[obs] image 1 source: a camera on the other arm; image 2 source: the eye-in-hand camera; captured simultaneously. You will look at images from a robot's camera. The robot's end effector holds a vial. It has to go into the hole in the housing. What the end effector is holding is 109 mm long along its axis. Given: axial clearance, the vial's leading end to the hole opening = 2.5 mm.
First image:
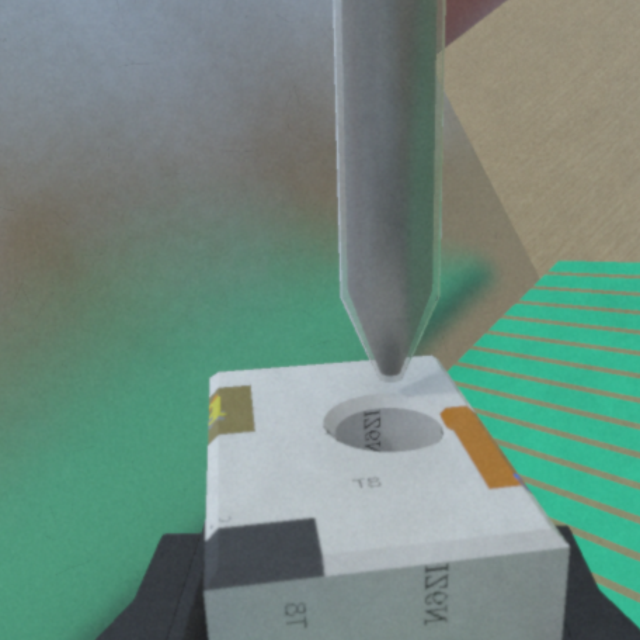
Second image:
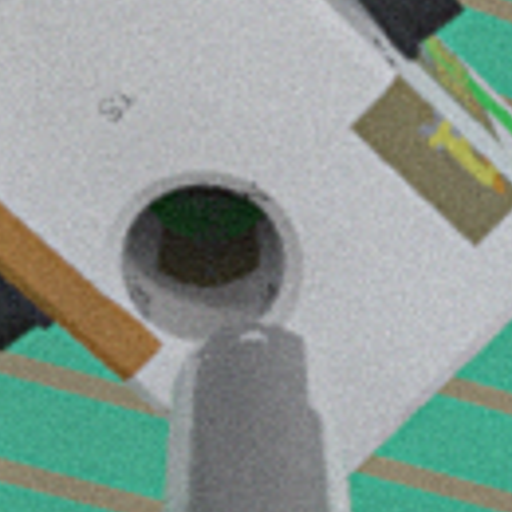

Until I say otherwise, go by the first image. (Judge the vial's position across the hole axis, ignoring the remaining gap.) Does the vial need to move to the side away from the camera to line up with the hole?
No

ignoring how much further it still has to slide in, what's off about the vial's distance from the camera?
it's too far
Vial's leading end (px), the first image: [390, 378]
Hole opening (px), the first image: [389, 420]
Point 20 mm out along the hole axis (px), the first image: [388, 257]
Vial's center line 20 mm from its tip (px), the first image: [389, 221]
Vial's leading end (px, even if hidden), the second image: [253, 351]
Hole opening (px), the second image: [202, 269]
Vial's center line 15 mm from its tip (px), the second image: [254, 421]
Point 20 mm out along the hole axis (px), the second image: [197, 353]
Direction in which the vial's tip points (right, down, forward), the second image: [-0.02, -0.34, 0.94]
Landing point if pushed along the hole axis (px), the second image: [253, 341]
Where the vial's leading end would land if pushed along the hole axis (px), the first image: [390, 395]
